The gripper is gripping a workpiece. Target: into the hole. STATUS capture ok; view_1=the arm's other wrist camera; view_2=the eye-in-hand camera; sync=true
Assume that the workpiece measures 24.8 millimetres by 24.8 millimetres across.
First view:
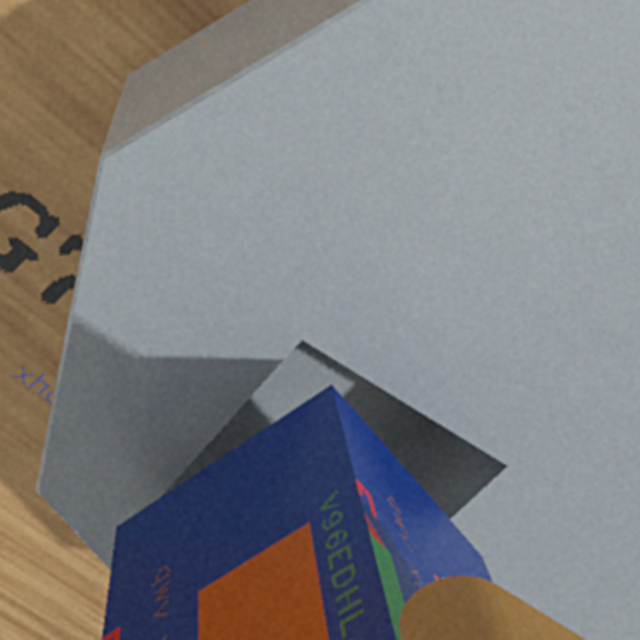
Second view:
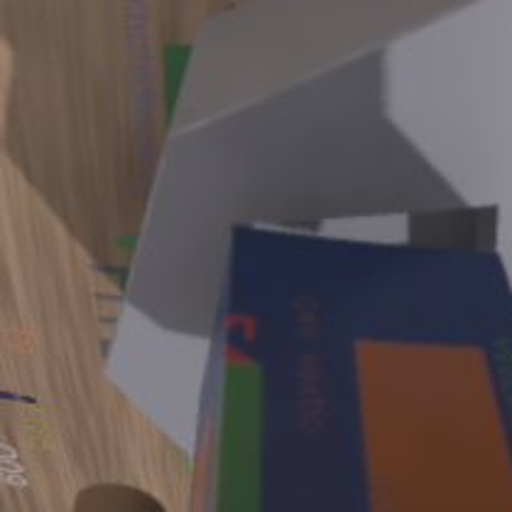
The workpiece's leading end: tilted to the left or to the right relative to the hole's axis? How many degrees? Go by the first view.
Left, 1 deg
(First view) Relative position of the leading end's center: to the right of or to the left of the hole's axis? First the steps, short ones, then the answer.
Leading end at (301, 541), hole at (324, 489)
Gap along the axis ≈ 4.5 mm
Pushed straight in, it lands at (296, 502)
Its miss has a component of 29.8 px to the left
Scale that way ≈ 10.05 px/mm
Offset = 29.8 / 10.05 = 3.0 mm
So: Left
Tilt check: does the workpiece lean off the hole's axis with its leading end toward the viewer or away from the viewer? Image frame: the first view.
Away
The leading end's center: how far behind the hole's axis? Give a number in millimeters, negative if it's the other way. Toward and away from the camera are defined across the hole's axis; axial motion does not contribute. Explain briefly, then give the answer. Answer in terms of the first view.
The first view: leading end at (301, 541), hole at (324, 489)
The second view: leading end at (341, 333), hole at (370, 308)
Let g be the gap along the axis, d the offset away from the first view's camera, and s the offset to the right in the first view
s ≈ -3.0 mm
In the first view it looks 4.0 mm out along the axis: 0.73 g + 0.69 d + 0.02 s = 4.0
In the second view it looks -3.0 mm across the axis (right is positive): -0.71 d + 0.7 s = -3.0
Solving: g = 4.4 mm, d = 1.3 mm
So: 1.3
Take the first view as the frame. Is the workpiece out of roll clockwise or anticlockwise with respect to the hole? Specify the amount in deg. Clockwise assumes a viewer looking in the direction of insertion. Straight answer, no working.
Clockwise, 16 deg
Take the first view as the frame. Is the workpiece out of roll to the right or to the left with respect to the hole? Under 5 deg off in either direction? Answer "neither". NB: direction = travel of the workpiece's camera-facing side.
Right
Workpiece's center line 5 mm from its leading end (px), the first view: (308, 587)
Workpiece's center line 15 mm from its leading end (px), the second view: (351, 456)
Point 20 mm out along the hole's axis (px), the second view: (377, 469)
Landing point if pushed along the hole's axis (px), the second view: (340, 301)
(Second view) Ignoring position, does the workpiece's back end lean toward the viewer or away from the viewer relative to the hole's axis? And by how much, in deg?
Toward, 1 deg
